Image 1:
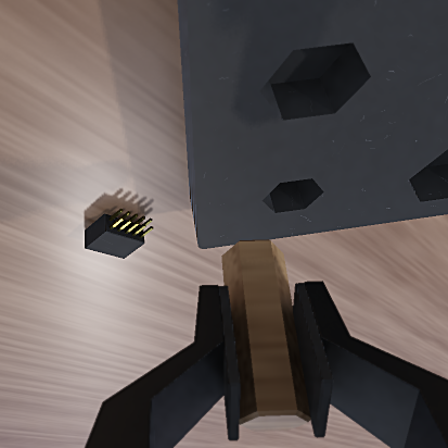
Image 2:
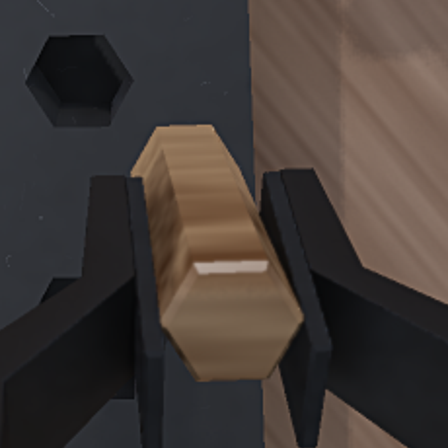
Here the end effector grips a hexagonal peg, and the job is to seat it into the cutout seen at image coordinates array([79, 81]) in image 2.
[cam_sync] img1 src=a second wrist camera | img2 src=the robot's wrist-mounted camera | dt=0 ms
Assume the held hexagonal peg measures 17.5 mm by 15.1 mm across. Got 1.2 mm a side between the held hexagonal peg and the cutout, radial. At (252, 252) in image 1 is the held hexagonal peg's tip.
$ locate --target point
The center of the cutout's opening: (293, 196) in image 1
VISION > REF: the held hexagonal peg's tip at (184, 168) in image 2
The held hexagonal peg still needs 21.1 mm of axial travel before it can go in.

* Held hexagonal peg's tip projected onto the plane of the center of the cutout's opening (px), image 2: (181, 121)
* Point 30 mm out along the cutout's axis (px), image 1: (321, 284)
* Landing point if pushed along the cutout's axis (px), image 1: (237, 190)
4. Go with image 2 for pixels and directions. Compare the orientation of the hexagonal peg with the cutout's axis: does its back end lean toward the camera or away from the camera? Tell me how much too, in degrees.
Away, 1°
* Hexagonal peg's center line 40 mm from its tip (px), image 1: (272, 408)
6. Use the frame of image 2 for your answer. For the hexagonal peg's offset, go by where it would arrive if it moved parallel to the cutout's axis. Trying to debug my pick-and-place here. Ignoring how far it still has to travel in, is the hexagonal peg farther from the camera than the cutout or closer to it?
Farther
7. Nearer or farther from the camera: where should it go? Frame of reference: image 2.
nearer
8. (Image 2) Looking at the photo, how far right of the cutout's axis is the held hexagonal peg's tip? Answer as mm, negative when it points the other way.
19.3
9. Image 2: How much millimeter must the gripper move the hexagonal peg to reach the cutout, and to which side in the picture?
19.3 mm to the left
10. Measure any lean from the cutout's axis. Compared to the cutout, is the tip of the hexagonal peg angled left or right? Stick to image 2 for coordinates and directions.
Left.
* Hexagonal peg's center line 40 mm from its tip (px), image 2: (228, 310)
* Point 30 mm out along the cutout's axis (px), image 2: (63, 144)
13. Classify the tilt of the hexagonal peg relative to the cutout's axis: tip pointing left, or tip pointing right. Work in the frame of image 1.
Right
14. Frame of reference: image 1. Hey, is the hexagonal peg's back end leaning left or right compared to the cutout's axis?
Left
